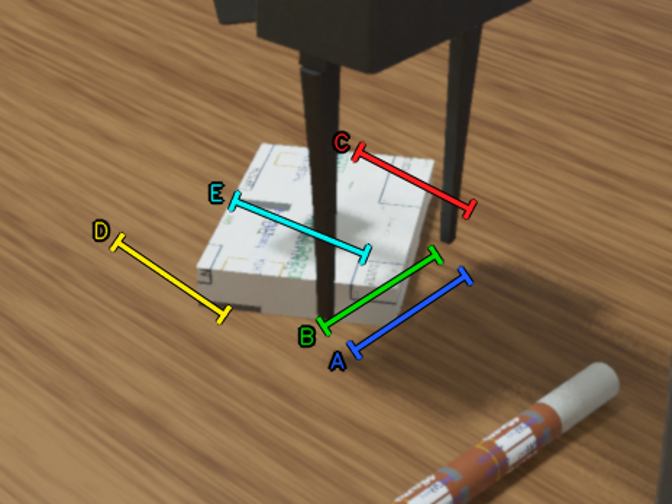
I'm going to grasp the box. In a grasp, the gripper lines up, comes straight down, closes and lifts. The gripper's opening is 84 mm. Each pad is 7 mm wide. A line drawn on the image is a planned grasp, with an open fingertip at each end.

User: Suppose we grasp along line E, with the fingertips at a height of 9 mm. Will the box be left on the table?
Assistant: Yes.
